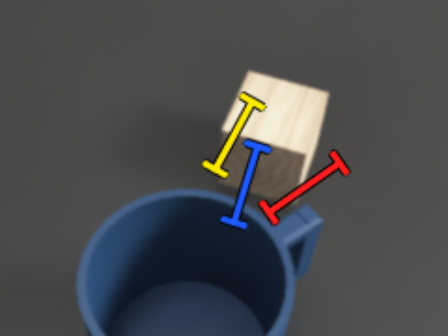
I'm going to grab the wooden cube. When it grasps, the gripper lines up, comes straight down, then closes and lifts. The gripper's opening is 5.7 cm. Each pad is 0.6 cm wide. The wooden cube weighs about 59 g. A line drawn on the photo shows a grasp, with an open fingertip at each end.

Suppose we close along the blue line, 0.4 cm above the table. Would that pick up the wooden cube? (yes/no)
no
